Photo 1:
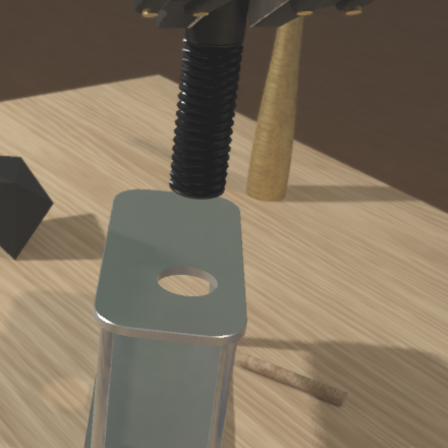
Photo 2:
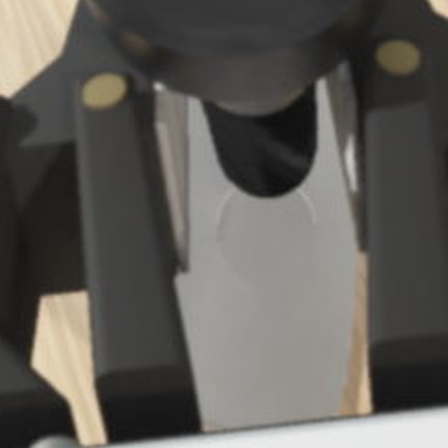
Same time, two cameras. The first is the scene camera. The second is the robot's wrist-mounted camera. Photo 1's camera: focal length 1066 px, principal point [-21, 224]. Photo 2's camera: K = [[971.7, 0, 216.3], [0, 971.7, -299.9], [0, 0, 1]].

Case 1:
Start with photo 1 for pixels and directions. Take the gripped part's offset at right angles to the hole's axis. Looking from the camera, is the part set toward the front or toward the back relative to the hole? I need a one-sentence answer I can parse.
It is set toward the back.
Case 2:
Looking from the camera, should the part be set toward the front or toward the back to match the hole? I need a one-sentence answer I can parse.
It should be set toward the front.
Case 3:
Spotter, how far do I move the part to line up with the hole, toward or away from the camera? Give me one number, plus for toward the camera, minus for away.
+8.6 mm
